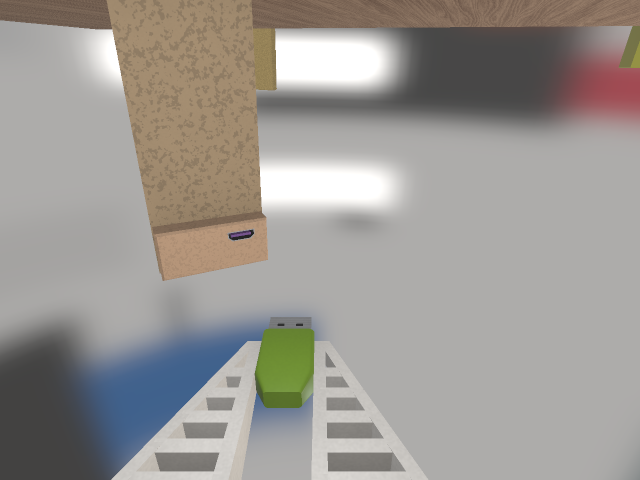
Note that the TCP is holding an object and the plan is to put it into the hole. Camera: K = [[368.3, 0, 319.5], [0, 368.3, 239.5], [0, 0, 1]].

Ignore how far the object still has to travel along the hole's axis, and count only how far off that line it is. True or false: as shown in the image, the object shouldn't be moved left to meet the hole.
True
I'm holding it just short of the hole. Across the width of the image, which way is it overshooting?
To the left.
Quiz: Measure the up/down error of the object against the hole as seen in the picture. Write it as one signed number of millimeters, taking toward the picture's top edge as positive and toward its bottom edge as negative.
+7.7 mm
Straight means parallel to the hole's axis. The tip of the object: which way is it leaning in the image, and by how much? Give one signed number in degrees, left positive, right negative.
-26°
